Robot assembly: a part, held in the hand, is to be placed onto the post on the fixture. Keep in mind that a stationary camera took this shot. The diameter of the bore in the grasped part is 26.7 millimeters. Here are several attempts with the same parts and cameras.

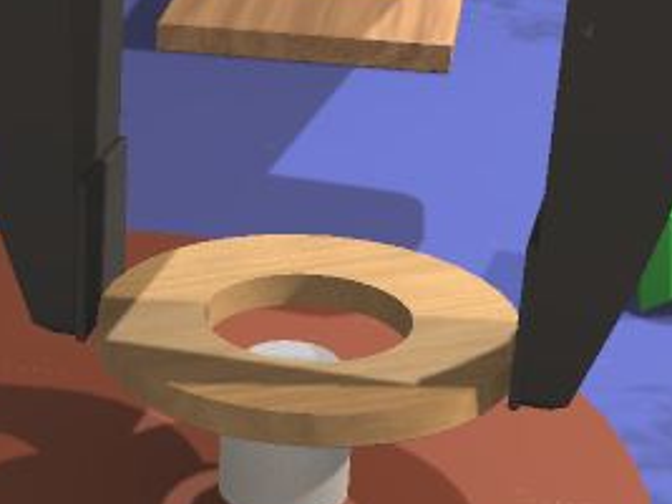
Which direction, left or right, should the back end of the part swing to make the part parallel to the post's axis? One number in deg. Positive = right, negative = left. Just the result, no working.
0
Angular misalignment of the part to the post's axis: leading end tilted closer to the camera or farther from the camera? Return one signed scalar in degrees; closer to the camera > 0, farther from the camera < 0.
1
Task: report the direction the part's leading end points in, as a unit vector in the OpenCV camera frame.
[-0.01, 0.89, 0.45]
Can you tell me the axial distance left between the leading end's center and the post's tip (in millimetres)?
2.4

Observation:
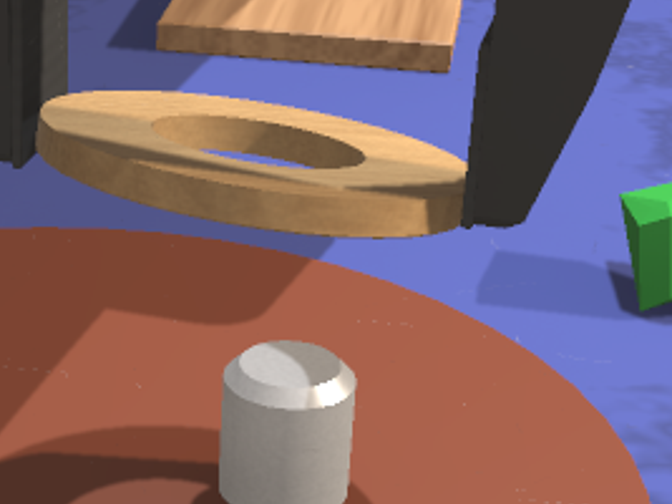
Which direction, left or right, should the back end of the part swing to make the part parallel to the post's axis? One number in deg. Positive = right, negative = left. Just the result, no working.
-7
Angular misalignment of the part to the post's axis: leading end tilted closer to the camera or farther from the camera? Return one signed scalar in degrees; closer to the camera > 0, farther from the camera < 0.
10
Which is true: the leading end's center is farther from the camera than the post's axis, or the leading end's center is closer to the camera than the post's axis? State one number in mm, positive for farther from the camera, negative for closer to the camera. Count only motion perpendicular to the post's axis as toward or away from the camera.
-0.8
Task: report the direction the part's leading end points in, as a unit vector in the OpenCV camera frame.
[-0.14, 0.94, 0.32]
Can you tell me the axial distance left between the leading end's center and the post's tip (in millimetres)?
26.1

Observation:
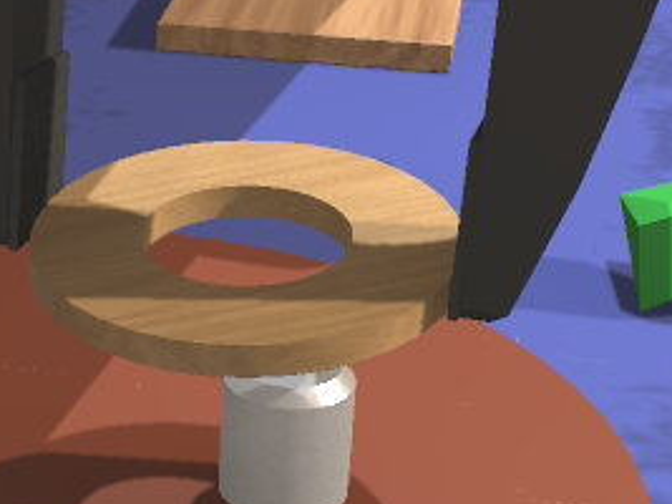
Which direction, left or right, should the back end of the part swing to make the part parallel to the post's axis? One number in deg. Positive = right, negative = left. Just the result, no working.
2
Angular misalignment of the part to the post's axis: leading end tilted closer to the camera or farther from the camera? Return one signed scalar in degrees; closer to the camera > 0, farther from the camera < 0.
-4
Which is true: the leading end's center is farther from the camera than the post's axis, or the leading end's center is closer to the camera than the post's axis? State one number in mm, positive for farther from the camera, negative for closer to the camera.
-1.0
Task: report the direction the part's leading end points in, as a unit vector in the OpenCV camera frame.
[0.04, 0.85, 0.53]
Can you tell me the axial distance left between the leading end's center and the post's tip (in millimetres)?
14.2
